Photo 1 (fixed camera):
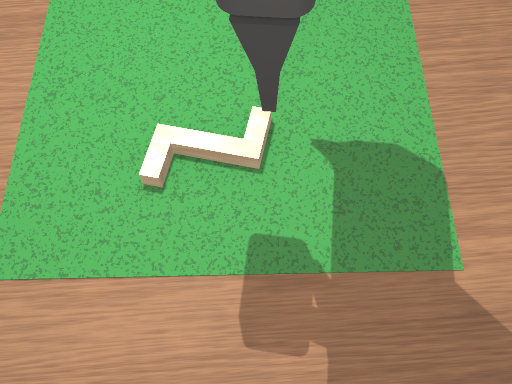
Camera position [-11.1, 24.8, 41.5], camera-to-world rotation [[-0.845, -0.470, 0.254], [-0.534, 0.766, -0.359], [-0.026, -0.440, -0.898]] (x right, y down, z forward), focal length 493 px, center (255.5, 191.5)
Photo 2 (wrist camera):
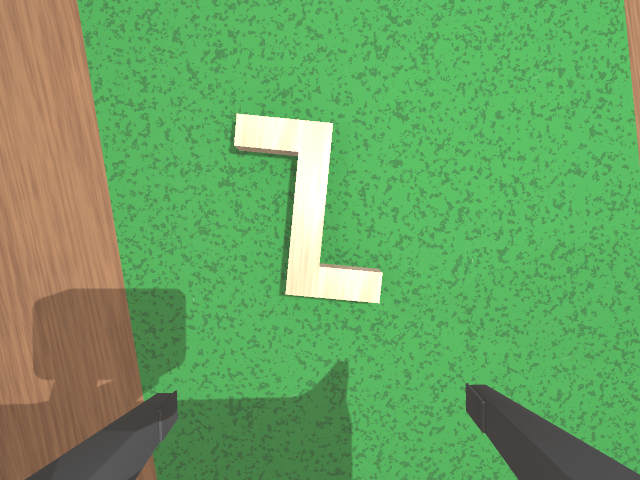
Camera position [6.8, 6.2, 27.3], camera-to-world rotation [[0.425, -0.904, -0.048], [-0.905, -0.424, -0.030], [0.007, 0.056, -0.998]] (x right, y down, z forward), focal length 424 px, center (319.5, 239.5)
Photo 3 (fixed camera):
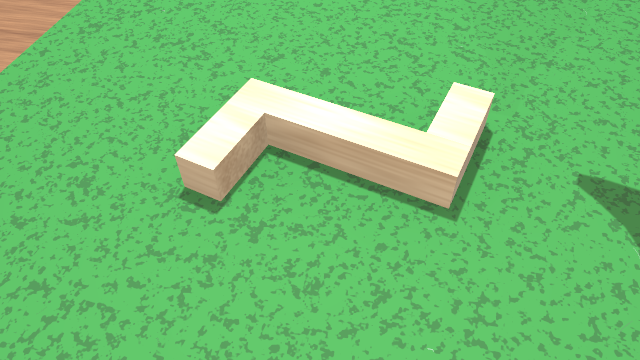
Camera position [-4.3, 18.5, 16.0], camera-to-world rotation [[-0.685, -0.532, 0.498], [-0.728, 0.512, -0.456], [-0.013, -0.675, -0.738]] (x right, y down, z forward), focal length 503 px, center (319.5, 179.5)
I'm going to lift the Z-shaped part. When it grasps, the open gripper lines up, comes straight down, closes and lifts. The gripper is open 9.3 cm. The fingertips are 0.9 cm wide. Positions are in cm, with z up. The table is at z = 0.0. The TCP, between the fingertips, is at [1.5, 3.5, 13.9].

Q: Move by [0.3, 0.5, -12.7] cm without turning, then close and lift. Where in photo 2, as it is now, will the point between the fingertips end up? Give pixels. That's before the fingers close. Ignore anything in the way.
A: [314, 304]

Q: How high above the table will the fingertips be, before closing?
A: 1.3 cm

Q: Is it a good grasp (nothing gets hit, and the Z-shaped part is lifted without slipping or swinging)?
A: No
